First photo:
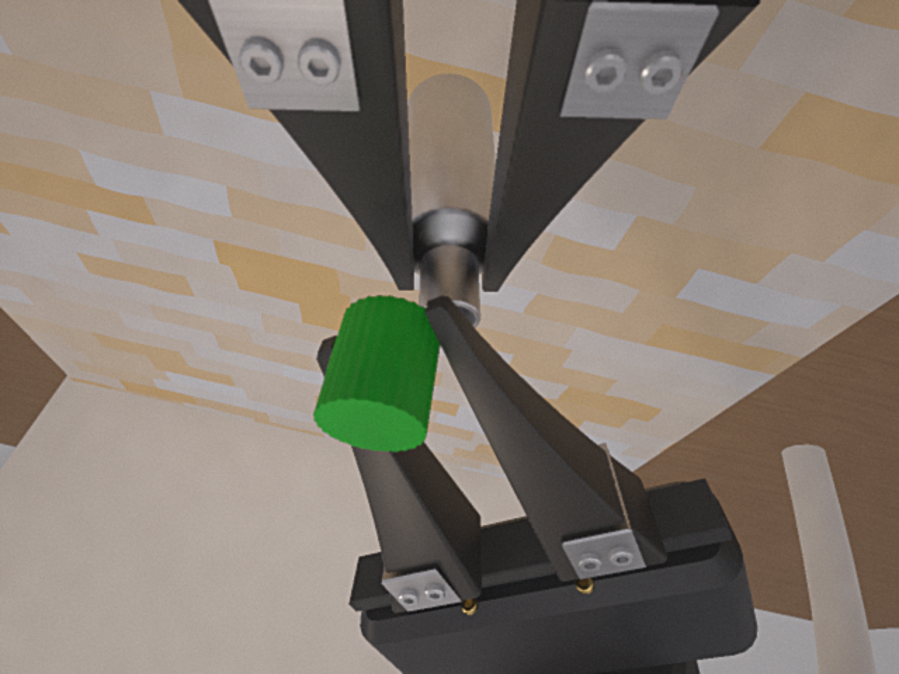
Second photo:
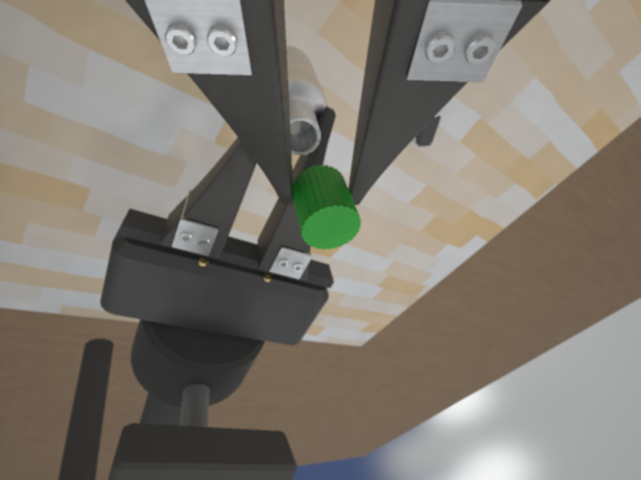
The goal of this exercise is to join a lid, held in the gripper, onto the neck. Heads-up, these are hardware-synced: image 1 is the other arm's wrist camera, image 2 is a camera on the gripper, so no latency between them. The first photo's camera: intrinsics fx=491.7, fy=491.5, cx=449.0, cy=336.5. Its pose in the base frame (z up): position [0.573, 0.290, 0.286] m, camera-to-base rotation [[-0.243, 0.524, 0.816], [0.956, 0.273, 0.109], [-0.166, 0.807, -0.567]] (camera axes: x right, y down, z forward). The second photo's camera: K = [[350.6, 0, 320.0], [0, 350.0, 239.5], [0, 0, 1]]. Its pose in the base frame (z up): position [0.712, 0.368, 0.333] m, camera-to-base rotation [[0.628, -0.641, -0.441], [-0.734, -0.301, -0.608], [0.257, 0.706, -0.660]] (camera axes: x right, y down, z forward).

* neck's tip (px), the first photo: (449, 320)
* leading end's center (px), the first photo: (392, 327)
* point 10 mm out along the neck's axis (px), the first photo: (449, 354)
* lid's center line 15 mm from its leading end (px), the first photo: (379, 386)
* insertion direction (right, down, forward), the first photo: [0.00, -0.84, 0.54]
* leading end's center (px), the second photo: (318, 187)
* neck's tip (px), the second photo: (300, 137)
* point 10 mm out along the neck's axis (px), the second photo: (302, 148)
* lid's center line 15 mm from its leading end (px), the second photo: (326, 212)
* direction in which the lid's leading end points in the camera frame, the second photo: [-0.20, -0.71, 0.67]
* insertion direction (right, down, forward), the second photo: [-0.13, -0.64, 0.76]
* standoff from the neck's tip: 10.9 mm
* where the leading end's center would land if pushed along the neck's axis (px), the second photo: (315, 174)
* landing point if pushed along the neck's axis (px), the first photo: (395, 288)
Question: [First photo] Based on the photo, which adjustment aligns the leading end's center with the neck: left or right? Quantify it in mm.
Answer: 13.3 mm right
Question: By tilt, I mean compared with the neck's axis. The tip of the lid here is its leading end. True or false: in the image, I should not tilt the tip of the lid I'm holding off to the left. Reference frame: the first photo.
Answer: False
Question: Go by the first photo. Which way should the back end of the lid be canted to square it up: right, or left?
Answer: It should be canted right.
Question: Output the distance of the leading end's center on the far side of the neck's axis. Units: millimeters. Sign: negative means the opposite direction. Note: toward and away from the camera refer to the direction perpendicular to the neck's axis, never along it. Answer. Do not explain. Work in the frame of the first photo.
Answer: -12.1
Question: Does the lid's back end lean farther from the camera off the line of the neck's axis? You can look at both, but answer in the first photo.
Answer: no
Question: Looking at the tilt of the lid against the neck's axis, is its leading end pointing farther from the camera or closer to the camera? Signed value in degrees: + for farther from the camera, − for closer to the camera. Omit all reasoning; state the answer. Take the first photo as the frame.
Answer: +3
